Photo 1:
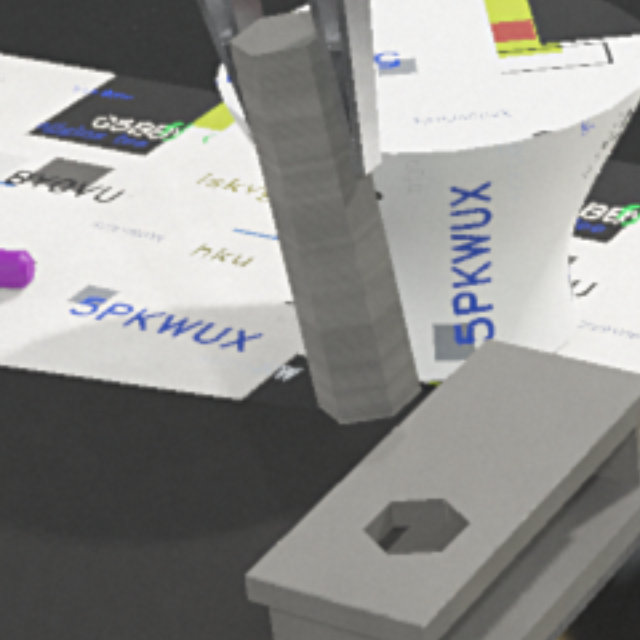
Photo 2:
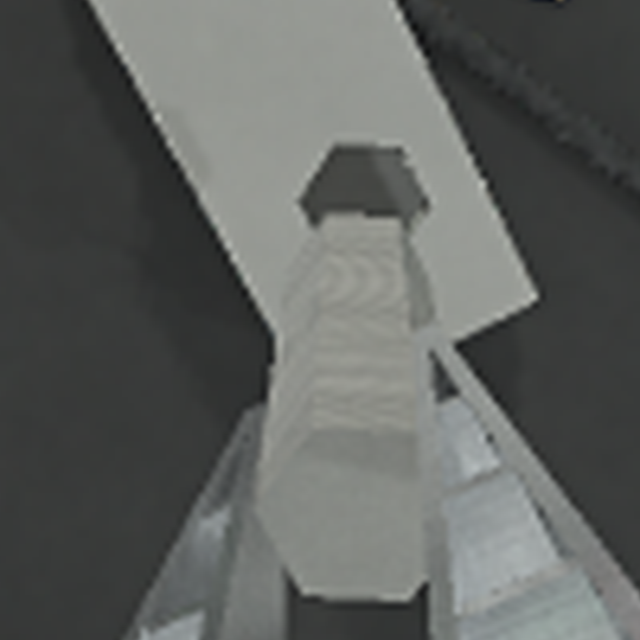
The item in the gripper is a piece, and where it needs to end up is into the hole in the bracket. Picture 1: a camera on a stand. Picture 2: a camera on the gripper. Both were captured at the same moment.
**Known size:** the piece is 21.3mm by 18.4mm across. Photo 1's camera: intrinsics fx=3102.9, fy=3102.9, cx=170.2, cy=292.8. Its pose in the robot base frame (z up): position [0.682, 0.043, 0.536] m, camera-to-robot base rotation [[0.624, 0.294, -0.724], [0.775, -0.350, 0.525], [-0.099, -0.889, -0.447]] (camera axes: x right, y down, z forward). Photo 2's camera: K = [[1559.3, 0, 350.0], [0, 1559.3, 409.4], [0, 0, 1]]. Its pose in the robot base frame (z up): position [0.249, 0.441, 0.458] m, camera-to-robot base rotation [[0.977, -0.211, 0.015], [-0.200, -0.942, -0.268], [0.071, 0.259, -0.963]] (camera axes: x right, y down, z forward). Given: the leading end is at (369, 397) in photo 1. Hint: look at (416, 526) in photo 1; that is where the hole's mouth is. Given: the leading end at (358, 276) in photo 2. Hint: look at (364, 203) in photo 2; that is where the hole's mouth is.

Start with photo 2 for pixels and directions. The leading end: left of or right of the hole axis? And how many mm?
Left, 4.5 mm

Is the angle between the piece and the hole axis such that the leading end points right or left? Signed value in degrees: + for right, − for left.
+6

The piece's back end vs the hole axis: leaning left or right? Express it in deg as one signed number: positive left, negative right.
+6

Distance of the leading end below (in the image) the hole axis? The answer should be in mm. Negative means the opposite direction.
+4.5

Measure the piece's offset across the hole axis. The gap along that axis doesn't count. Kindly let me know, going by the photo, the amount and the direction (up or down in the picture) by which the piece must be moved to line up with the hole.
Up, 4.5 mm

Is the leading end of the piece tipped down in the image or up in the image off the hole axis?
Up

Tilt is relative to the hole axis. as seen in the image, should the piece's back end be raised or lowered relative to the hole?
it should be raised.
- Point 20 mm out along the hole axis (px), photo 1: (406, 446)
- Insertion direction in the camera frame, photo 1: [0.14, 0.86, 0.50]
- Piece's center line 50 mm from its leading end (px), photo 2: (359, 399)
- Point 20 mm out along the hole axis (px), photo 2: (379, 229)
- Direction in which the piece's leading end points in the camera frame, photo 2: [0.00, -0.37, 0.93]
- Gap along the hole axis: 31.4 mm
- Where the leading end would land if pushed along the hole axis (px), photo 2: (337, 231)
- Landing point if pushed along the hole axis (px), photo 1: (386, 524)

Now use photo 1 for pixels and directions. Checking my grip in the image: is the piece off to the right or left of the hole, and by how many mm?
Left, 6.1 mm
